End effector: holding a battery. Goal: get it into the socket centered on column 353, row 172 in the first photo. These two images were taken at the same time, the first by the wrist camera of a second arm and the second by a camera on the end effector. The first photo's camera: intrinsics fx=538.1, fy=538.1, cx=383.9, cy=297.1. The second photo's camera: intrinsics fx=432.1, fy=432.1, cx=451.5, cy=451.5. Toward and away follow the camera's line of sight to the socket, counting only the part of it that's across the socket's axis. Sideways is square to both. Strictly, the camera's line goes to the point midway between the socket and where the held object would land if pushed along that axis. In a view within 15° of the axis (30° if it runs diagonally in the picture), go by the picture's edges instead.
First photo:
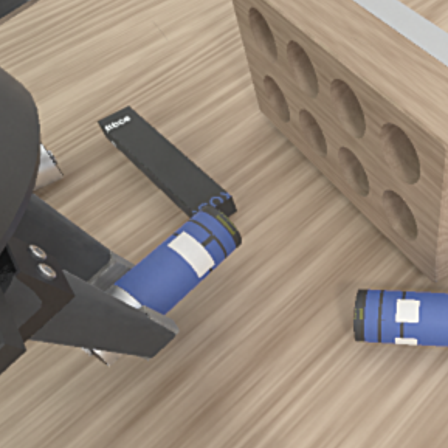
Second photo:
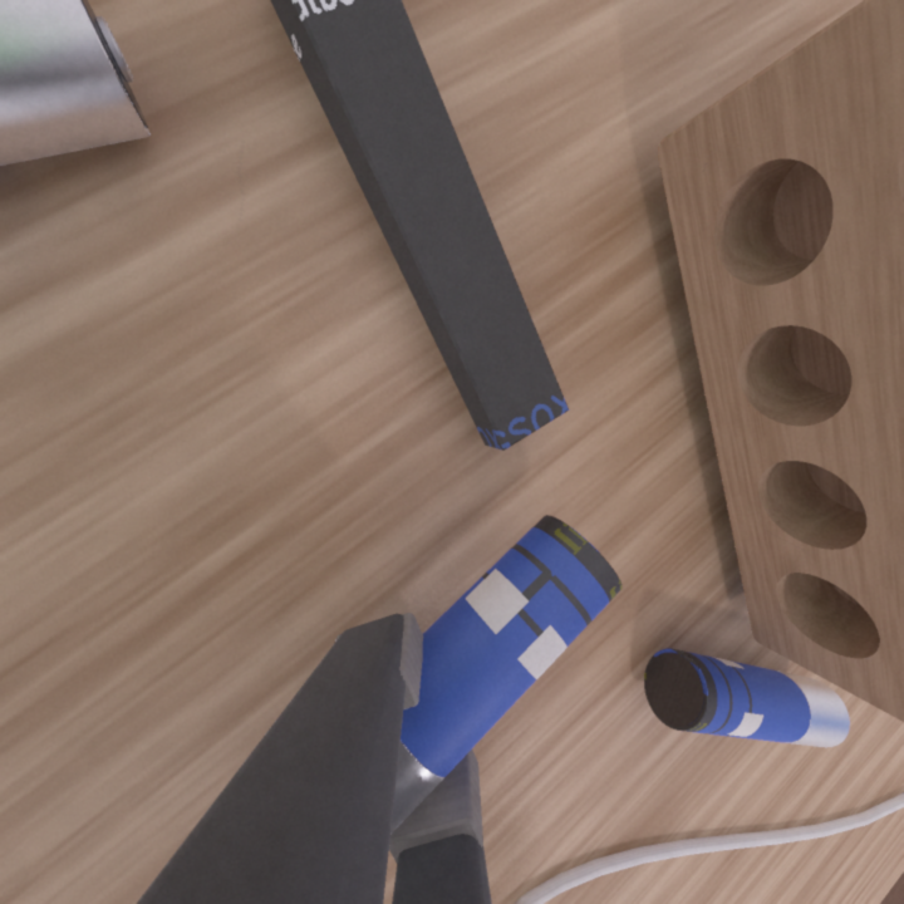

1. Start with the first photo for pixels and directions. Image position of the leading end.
(223, 225)
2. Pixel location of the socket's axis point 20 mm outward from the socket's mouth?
(314, 193)
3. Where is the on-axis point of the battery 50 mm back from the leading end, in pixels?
(129, 308)
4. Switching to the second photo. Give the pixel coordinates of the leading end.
(581, 550)
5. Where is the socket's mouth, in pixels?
(807, 505)
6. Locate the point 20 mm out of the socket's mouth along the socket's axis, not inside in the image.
(748, 542)
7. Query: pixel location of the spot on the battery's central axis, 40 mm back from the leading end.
(441, 693)
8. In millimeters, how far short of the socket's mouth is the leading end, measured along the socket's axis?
57.1 mm
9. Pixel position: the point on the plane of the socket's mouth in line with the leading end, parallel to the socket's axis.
(768, 445)
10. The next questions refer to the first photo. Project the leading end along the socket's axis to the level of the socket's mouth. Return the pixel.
(335, 166)
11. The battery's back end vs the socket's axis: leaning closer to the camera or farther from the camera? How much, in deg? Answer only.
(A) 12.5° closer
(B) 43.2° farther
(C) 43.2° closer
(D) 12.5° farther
A
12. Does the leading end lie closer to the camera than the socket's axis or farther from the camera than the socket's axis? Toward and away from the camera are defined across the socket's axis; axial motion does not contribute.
Farther
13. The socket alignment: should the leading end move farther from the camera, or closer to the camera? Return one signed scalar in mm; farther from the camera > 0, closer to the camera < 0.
-15.1
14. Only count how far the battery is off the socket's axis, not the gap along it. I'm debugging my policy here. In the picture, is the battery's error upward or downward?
Upward
